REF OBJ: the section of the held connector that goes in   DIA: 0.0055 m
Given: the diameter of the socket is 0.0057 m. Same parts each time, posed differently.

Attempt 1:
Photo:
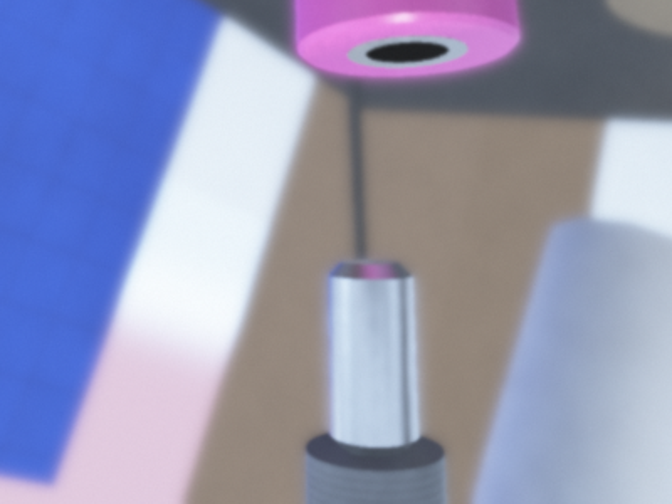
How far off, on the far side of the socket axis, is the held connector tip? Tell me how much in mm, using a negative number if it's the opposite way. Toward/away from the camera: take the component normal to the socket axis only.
0
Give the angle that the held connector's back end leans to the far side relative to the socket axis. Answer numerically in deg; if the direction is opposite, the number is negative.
8

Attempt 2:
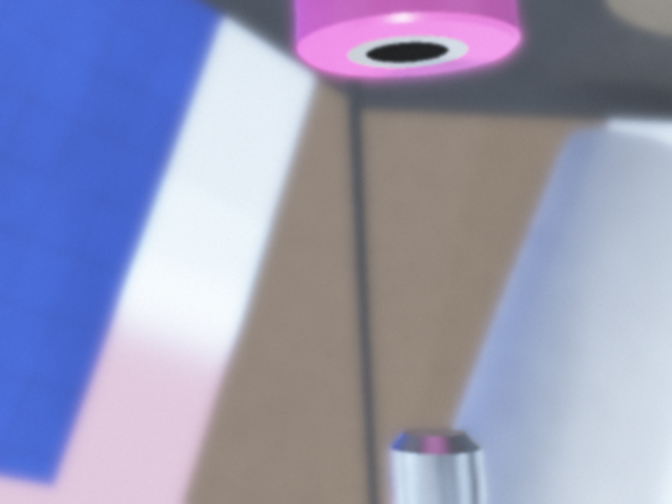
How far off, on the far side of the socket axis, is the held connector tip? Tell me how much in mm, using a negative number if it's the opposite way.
0
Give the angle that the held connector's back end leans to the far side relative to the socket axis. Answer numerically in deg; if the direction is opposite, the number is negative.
0

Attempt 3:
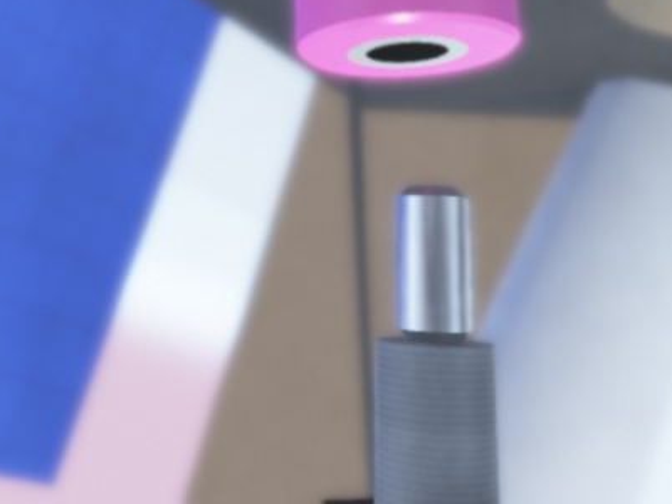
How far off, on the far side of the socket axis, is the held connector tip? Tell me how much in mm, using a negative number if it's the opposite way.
11
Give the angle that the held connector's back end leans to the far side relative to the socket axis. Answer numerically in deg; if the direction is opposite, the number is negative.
2

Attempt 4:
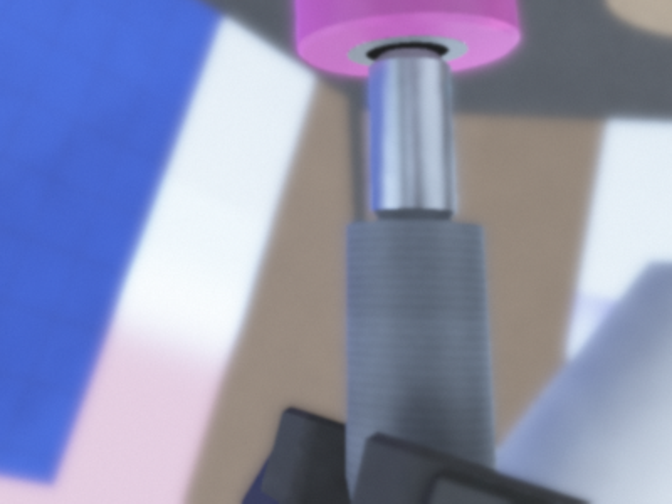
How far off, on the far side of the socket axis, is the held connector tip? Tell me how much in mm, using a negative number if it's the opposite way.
-1
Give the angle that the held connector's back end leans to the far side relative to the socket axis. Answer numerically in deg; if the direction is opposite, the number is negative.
-1

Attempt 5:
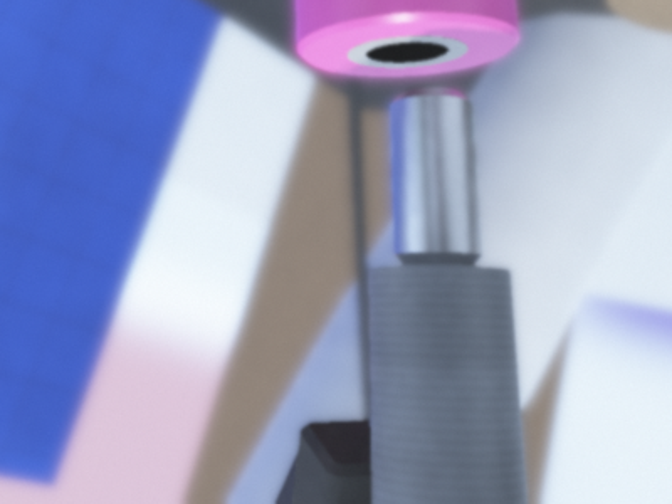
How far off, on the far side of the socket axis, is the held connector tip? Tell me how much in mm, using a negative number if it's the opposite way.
-1
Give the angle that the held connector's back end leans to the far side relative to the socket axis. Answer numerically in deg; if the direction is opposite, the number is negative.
-2

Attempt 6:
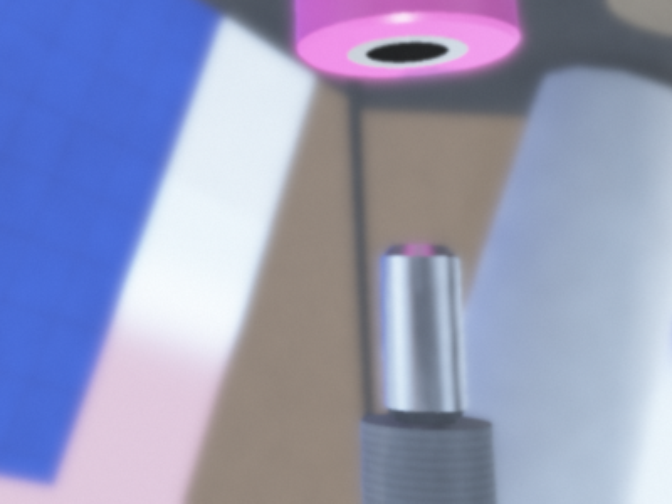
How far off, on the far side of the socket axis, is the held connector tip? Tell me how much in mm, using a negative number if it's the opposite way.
5
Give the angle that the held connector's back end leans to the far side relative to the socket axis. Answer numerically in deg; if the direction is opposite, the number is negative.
0
